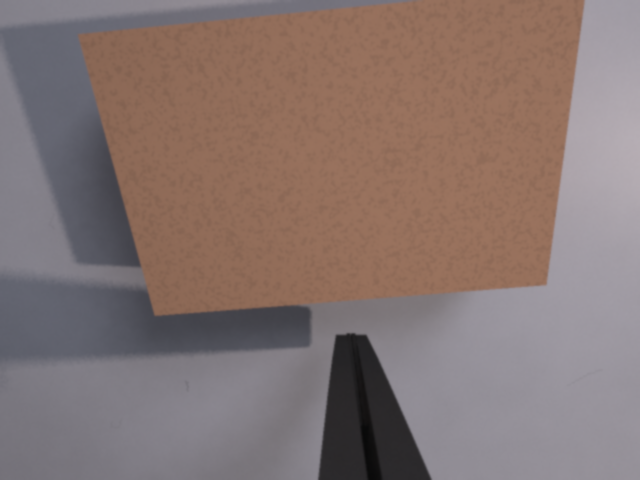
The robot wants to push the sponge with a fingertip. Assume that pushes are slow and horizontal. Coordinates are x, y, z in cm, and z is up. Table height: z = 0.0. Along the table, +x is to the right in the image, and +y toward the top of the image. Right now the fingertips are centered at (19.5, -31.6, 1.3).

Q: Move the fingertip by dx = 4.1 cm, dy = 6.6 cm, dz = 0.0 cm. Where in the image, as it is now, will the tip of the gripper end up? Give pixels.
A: (527, 128)

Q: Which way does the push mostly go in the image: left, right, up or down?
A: up

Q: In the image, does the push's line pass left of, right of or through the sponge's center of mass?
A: Right of it

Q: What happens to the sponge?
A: It slides, and turns counterclockwise by about 35° (seen from above).
